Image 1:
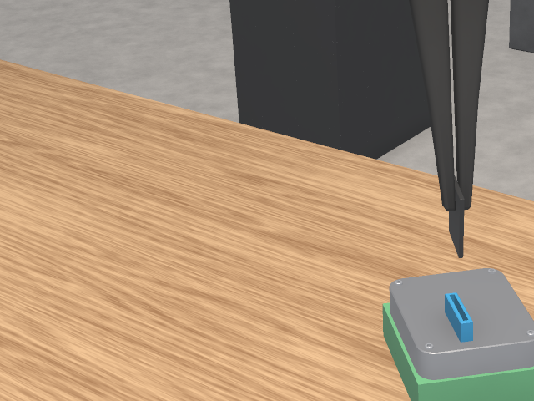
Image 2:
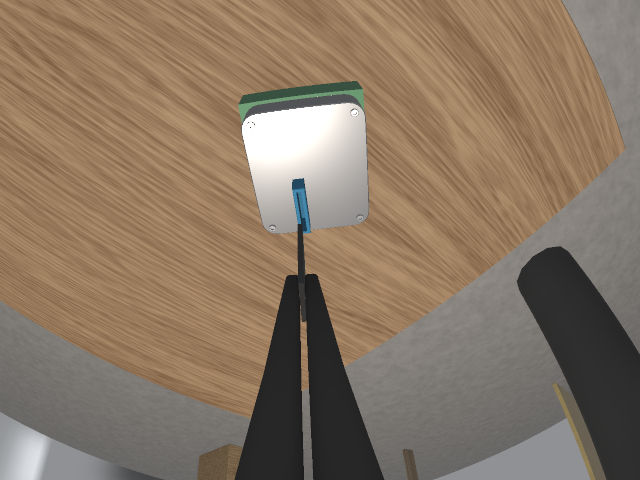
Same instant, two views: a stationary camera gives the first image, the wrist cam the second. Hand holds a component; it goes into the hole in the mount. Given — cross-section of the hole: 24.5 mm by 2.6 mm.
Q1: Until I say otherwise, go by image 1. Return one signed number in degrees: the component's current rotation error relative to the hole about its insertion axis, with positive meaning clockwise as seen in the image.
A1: 5

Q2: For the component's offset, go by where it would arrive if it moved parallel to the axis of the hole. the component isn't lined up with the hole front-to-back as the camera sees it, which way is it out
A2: back, away from the camera

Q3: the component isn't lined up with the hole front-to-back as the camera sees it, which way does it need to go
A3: forward, toward the camera

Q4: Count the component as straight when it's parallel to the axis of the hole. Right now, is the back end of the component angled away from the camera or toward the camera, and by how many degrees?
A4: Toward the camera, 5 degrees

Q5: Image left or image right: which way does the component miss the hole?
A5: Image left

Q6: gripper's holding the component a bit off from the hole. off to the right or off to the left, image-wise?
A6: to the left
